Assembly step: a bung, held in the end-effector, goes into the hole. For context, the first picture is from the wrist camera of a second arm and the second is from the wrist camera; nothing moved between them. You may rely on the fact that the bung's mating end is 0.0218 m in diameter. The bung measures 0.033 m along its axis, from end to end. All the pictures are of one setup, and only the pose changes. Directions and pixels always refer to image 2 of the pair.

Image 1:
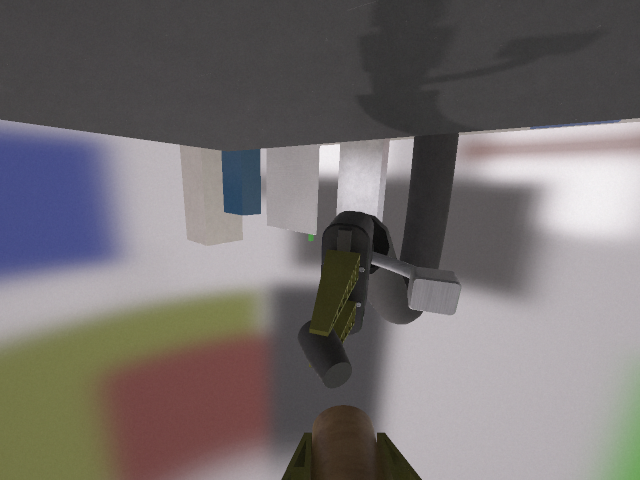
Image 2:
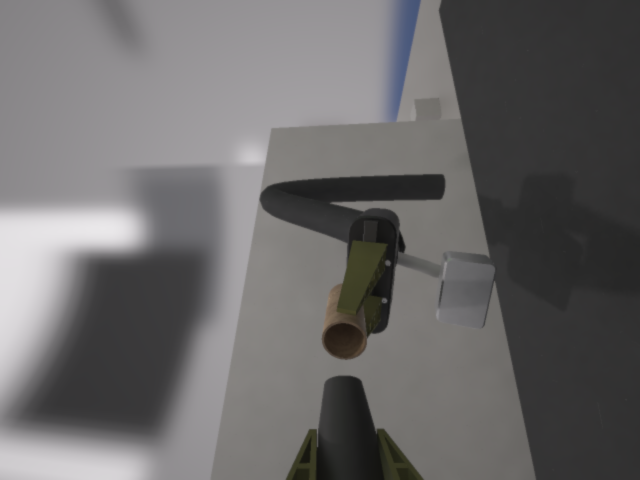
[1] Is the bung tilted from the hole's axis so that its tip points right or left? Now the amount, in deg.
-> 6° left
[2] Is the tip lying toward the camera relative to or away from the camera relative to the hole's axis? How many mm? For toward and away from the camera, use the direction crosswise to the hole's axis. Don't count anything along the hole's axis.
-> 0 mm
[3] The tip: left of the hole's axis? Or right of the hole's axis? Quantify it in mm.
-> 0 mm
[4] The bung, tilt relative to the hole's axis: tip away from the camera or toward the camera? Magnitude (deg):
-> 22° toward
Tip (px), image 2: [343, 384]

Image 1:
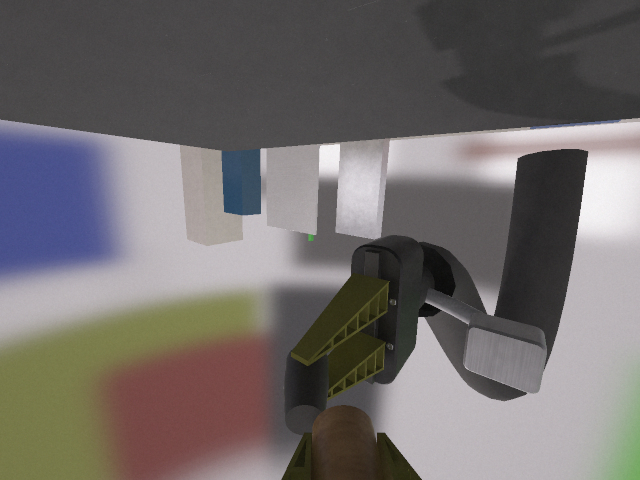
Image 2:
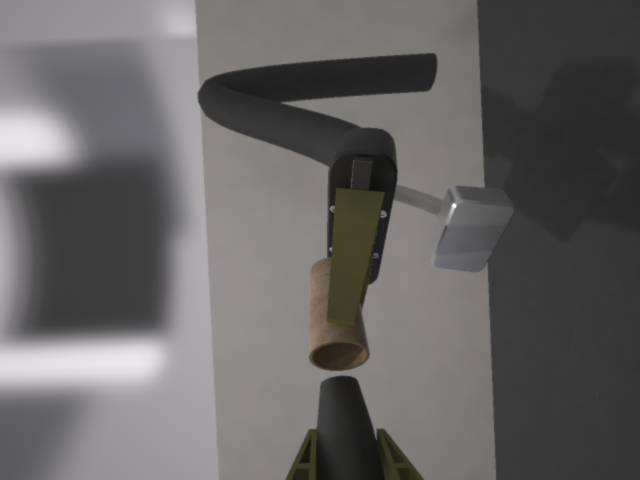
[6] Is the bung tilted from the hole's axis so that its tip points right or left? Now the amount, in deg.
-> 2° left
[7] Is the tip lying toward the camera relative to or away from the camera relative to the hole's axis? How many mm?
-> 16 mm away
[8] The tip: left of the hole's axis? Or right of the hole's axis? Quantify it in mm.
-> 1 mm left
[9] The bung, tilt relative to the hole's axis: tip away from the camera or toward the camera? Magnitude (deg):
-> 1° toward
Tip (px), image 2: [339, 383]

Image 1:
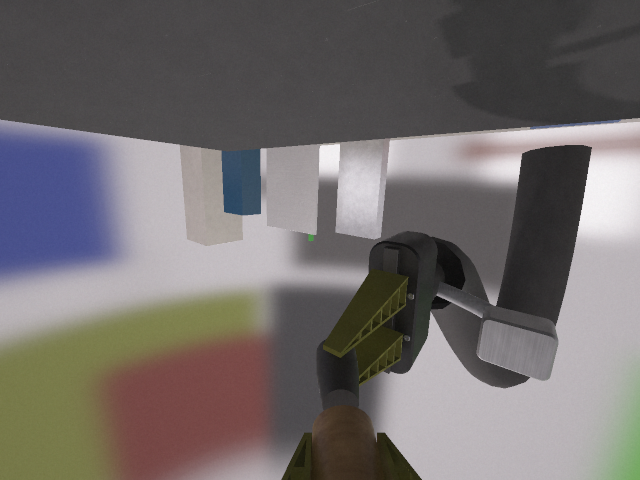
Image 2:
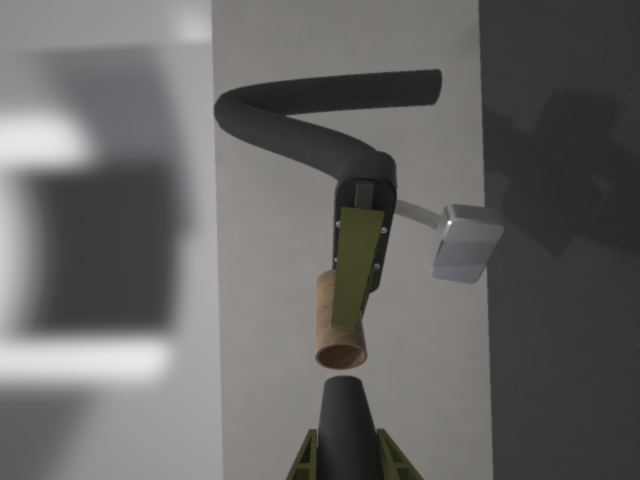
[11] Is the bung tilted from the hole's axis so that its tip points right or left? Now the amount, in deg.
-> 0°
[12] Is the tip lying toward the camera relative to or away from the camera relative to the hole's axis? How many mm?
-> 0 mm
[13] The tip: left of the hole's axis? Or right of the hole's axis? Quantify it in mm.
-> 0 mm
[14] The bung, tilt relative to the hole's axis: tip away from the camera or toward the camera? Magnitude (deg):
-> 0°
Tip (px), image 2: [343, 384]
